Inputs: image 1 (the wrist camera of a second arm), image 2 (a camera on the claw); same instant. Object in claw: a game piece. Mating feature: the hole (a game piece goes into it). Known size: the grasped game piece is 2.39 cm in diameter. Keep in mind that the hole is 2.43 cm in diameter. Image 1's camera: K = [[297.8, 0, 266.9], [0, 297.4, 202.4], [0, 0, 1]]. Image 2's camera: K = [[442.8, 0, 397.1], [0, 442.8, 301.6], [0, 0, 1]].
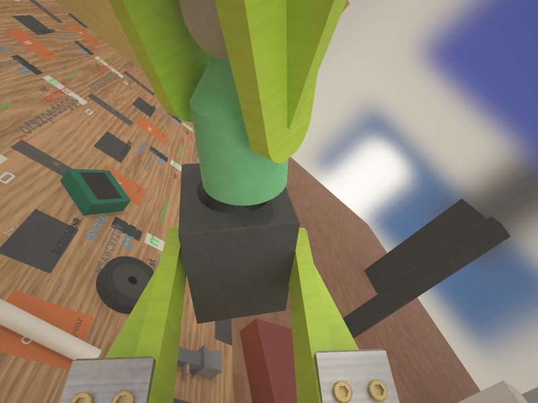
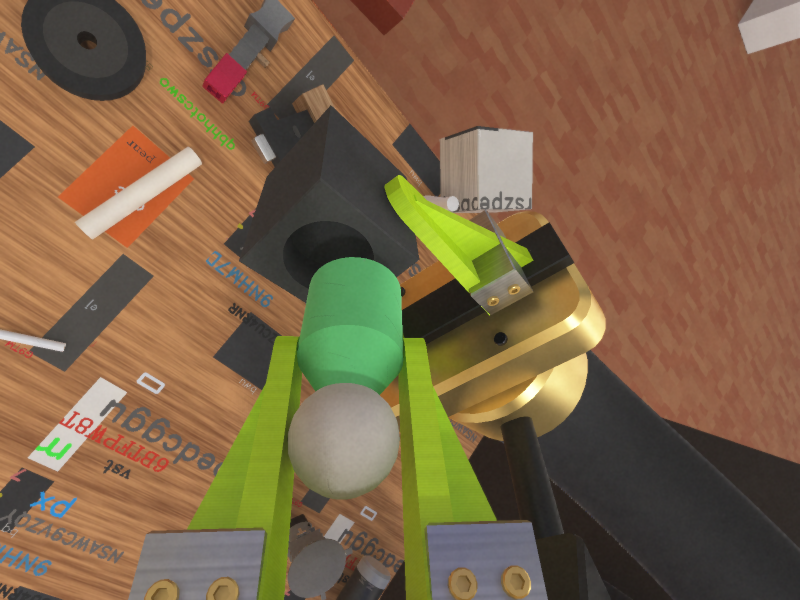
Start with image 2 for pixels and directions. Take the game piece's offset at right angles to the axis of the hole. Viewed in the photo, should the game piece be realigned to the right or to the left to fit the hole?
Left
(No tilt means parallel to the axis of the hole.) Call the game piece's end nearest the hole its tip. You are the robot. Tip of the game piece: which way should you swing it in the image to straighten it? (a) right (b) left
b
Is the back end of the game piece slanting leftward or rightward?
It slants leftward.
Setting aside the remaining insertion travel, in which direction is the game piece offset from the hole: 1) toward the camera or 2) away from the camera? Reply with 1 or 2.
2
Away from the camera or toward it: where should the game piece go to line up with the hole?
Toward it
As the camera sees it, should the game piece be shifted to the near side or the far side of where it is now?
the near side
